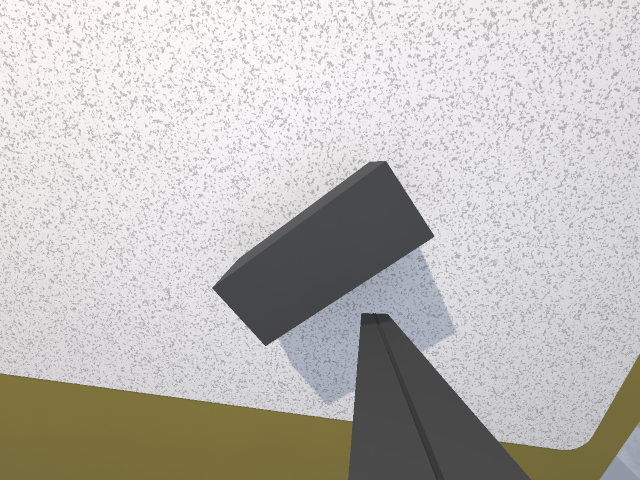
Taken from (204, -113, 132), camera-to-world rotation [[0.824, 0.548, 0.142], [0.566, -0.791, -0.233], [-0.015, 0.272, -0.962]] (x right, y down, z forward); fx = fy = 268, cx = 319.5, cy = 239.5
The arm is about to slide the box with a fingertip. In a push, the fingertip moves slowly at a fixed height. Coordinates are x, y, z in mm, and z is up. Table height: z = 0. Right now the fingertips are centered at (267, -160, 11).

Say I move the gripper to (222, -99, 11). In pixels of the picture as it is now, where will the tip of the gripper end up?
(376, 161)

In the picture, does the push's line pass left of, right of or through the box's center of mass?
Right of it

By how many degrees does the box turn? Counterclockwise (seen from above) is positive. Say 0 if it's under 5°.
38
